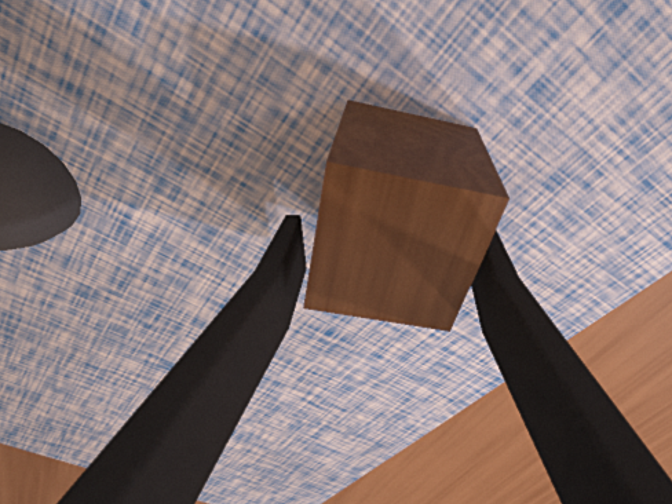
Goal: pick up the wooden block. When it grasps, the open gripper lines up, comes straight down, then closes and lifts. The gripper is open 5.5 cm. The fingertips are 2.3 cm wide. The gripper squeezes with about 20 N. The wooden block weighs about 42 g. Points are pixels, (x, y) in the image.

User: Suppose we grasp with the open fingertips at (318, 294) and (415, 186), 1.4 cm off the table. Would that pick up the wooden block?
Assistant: No
